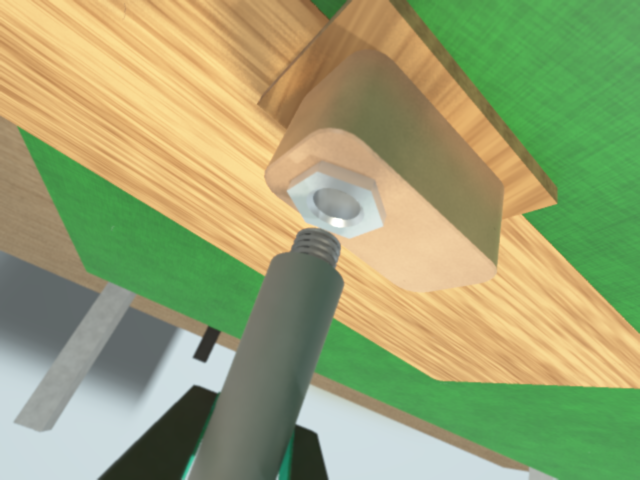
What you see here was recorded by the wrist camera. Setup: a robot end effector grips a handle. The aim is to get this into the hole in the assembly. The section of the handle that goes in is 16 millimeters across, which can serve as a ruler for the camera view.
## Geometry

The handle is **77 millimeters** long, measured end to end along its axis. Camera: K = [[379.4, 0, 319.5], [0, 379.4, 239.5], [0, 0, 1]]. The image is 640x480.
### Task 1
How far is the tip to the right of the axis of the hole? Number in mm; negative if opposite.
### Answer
-0.9

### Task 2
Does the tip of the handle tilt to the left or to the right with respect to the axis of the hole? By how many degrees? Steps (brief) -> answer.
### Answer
Tip at (319, 241)
50 mm back along its center line: (264, 392)
If it were straight, that would be at (260, 394)
The difference has a component of 2.5 px to the right
At about 3.83 px/mm, that's 2.5 / 3.83 = 0.7 mm
Its rear end leans asin(0.7 / 50) = 1° that way, so its tip points to the left
Answer: 1° left

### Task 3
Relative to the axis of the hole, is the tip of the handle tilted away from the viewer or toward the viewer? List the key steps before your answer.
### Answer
Tip at (319, 241)
50 mm back along its center line: (264, 392)
If it were straight, that would be at (260, 394)
The difference has a component of 2.2 px toward the viewer
At about 0.48 px/mm, that's 2.2 / 0.48 = 4.6 mm
Its rear end leans asin(4.6 / 50) = 5° that way, so its tip points away from the viewer
Answer: away

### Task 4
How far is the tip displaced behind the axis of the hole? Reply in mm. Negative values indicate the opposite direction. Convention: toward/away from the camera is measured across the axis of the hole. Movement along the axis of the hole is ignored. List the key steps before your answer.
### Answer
Tip at (319, 241), hole at (334, 208)
Gap along the axis ≈ 10.4 mm
Pushed straight in, it lands at (328, 217)
Its miss has a component of 10.5 px away from the viewer
Scale that way ≈ 1.67 px/mm
Offset = 10.5 / 1.67 = 6.3 mm
Answer: 6.3

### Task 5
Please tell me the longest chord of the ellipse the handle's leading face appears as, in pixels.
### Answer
43

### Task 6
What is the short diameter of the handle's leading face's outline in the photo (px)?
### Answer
25

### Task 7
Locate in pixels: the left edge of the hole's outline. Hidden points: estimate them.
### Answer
(311, 199)

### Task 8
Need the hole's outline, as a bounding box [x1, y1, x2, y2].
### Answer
[311, 191, 358, 223]

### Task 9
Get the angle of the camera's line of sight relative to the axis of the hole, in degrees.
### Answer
55

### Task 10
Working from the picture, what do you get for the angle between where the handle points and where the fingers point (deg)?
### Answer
43
